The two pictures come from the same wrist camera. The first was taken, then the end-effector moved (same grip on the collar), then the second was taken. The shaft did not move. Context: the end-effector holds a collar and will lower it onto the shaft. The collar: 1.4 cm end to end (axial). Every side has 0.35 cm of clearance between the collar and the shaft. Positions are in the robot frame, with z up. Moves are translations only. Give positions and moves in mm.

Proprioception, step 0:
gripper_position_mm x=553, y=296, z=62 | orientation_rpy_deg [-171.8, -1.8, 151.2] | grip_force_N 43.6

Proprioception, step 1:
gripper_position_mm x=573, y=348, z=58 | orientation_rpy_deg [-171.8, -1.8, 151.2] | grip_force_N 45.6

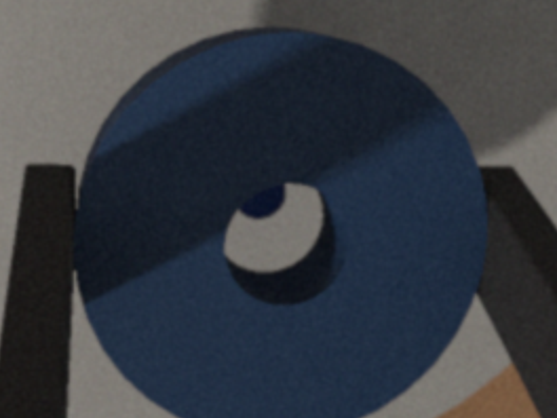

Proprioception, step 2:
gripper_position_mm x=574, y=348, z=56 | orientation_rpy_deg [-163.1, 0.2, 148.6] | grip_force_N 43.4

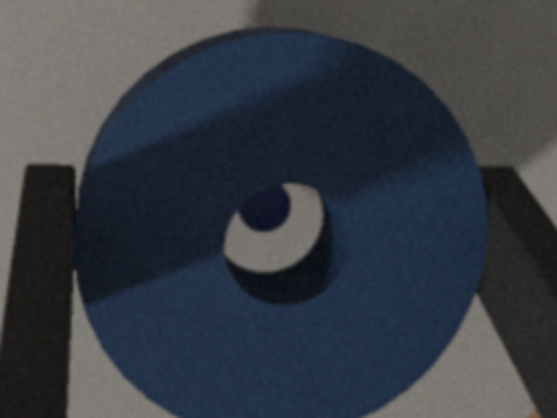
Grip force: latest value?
43.4 N
